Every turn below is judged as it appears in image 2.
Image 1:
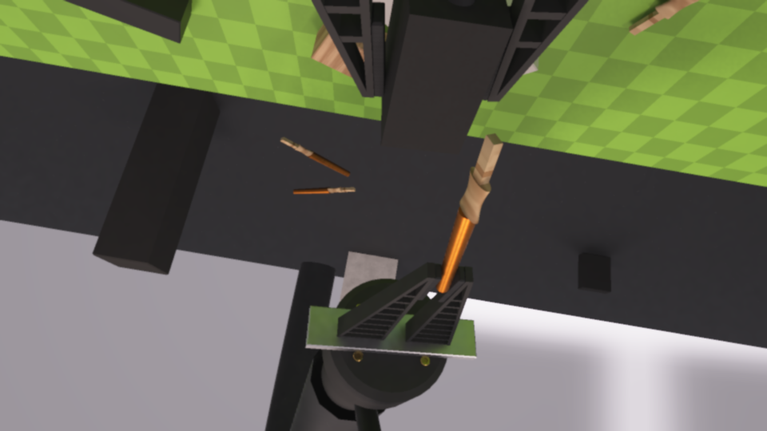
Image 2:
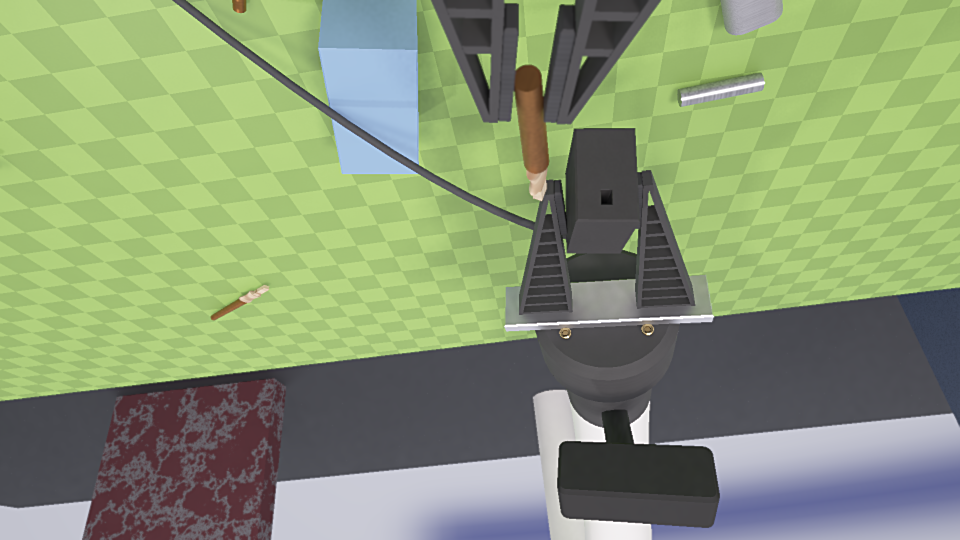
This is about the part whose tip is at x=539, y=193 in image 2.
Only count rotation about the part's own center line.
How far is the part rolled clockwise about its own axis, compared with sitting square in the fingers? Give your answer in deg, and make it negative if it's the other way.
+19
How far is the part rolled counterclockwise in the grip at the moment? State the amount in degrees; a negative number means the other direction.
-19
